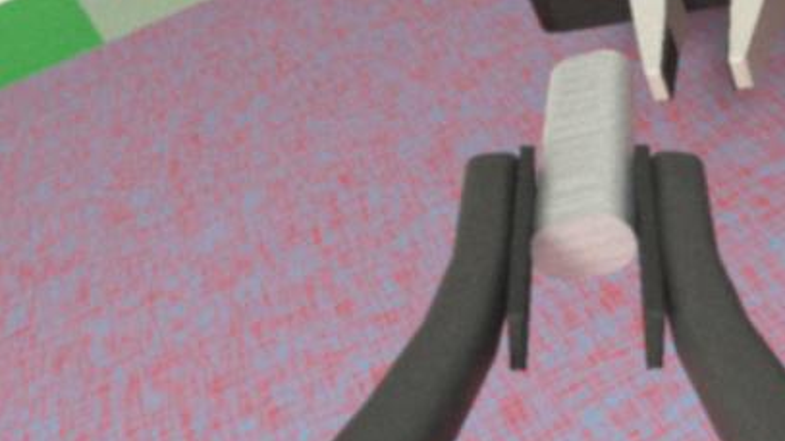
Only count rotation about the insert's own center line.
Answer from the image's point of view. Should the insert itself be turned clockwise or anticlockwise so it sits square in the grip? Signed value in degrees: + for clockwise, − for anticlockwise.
17

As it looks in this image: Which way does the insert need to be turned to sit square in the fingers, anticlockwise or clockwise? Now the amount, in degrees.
Clockwise, 17°

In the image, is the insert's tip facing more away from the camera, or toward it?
Away
